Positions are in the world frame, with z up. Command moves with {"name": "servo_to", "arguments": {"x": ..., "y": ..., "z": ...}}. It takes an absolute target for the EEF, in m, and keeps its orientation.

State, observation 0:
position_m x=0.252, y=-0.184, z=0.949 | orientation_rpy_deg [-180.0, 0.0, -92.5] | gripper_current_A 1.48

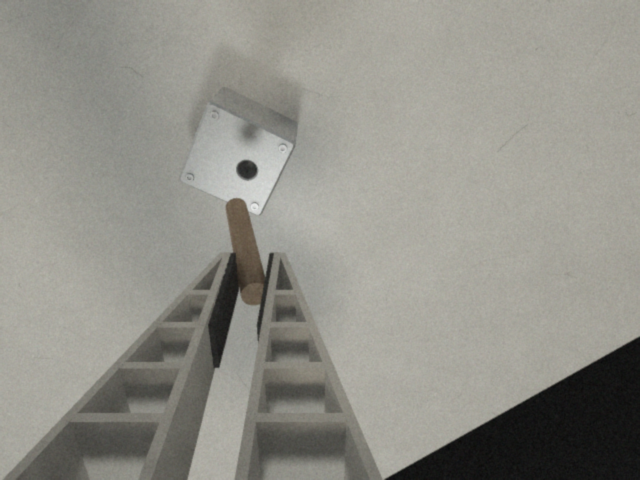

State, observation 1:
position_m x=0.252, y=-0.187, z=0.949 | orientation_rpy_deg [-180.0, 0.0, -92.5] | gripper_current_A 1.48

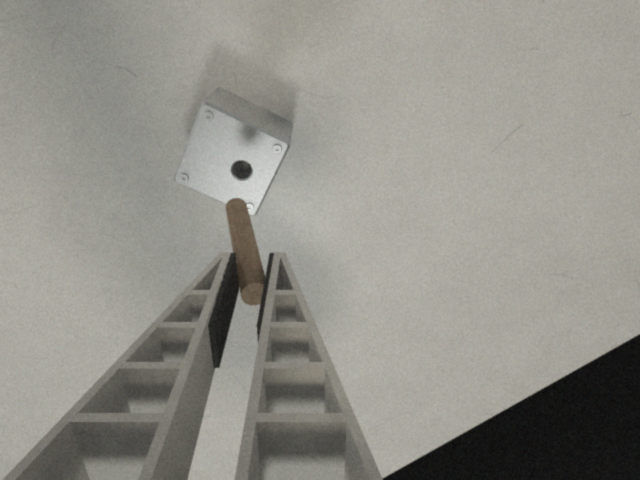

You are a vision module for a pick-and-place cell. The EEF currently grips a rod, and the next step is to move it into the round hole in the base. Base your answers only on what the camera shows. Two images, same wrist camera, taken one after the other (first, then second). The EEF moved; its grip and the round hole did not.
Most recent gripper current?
1.48 A

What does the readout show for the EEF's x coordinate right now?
0.252 m
